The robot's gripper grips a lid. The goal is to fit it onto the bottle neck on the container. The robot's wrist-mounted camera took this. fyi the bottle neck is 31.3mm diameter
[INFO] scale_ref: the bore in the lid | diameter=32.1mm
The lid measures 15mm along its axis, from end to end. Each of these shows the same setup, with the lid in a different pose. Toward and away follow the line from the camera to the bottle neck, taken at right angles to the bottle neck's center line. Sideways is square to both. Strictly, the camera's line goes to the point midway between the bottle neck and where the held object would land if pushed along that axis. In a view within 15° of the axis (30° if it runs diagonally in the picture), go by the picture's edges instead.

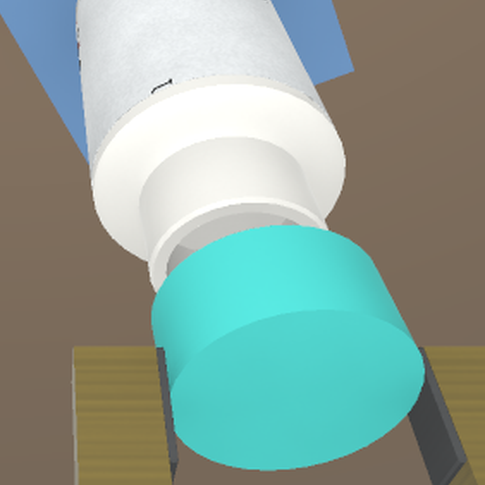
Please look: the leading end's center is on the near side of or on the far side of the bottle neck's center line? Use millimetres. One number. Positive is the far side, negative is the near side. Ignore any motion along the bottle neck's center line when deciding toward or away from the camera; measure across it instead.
-3.7
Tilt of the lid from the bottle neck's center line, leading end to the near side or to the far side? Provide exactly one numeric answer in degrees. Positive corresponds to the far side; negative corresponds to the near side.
1
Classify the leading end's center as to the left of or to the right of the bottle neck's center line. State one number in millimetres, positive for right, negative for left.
1.7
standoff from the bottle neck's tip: 11.6 mm

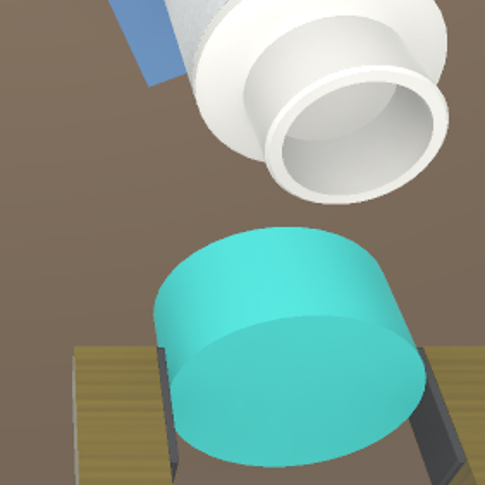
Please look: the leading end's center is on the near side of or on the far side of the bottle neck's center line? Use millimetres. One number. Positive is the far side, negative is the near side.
2.7
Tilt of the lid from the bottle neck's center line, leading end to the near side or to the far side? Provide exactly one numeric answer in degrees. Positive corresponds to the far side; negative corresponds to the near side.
1
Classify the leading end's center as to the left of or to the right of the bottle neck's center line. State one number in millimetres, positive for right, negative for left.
-23.3
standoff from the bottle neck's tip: 23.4 mm

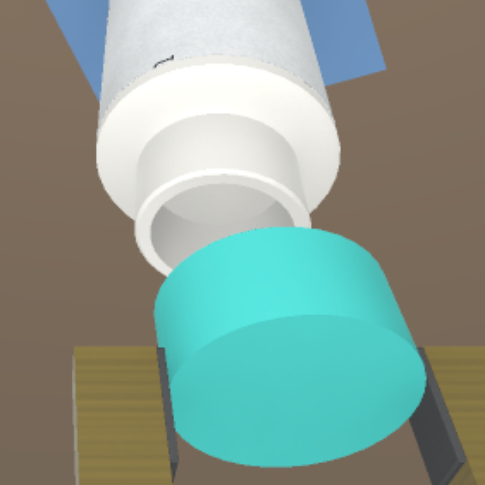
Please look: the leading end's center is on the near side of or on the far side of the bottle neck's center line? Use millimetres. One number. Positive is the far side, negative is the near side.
-5.2
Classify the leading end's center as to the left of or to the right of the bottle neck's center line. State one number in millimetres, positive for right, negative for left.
6.3
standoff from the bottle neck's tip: 19.8 mm

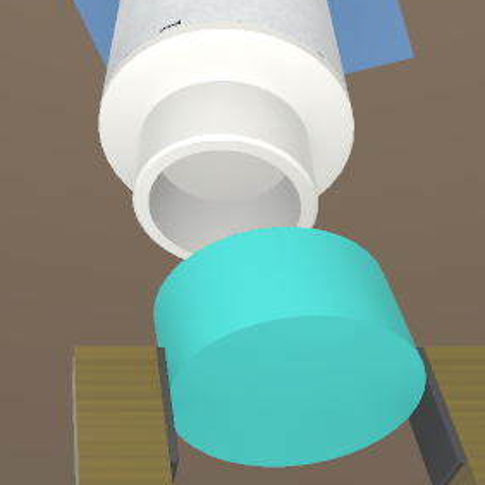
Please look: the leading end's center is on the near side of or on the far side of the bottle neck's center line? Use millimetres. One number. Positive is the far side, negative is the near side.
3.9
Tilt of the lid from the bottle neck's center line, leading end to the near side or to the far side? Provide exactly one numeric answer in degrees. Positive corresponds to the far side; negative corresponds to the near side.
-2
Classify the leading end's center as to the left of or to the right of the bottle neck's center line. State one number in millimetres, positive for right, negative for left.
6.5
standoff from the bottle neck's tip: 17.4 mm

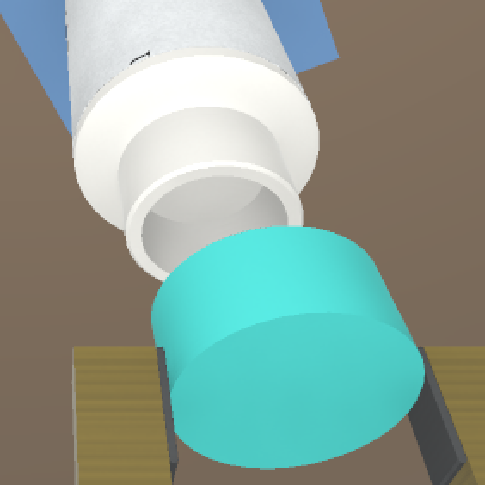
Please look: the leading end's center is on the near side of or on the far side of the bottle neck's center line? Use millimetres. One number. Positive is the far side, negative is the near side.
-0.7
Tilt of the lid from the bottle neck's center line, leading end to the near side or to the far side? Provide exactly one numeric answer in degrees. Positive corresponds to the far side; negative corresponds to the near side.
-1
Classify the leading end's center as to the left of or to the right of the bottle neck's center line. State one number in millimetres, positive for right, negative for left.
4.7
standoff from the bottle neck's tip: 18.1 mm
